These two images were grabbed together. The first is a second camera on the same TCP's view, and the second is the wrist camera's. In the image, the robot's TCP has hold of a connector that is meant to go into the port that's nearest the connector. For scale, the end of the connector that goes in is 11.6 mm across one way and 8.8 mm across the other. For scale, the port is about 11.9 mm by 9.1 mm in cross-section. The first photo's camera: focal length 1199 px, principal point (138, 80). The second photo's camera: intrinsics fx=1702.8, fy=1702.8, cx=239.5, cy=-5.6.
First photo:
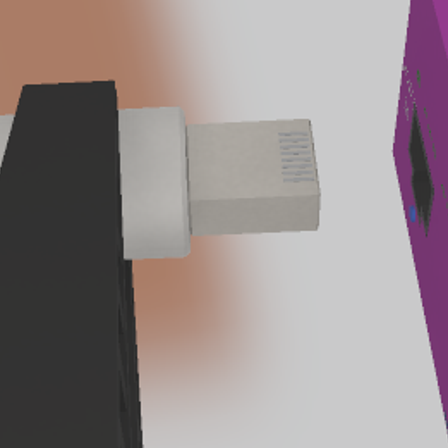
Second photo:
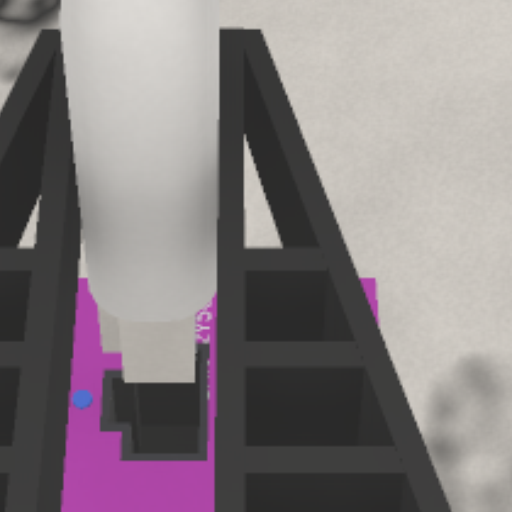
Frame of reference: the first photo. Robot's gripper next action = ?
It's lined up and straight, so slide it straight in.
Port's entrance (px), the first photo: (420, 169)
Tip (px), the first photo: (314, 173)
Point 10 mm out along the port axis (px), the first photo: (334, 173)
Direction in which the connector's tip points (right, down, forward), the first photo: [1.00, -0.05, -0.05]
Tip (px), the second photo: (161, 331)
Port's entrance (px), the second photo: (165, 400)
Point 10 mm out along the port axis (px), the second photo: (162, 345)
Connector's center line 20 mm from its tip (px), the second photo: (153, 203)
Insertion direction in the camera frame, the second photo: [0.00, 0.70, 0.72]
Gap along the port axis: 12 mm
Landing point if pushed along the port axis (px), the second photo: (165, 399)
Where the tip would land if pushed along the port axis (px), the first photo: (420, 168)
